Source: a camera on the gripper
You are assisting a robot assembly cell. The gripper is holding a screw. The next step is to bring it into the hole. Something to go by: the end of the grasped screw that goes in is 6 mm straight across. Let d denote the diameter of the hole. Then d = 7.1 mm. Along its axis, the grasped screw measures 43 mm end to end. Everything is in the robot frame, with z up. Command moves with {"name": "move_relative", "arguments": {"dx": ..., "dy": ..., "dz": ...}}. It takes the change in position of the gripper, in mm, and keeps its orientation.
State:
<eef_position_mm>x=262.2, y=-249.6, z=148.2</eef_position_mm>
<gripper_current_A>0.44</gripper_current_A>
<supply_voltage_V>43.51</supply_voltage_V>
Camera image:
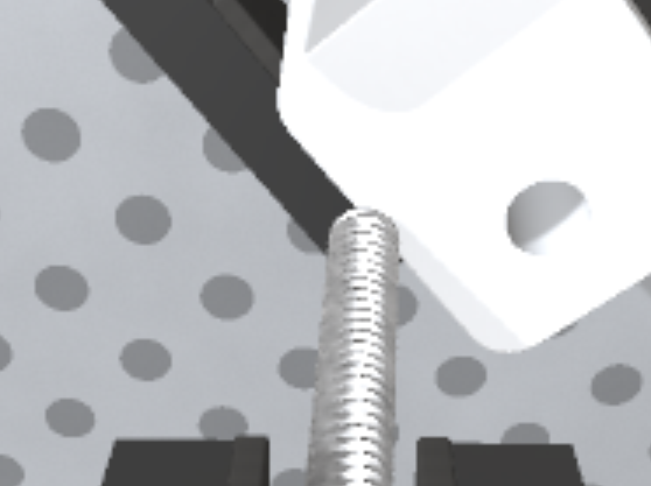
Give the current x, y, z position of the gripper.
x=262.2, y=-249.6, z=148.2
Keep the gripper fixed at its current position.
{"name": "move_relative", "arguments": {"dx": 0.0, "dy": 0.0, "dz": 0.0}}
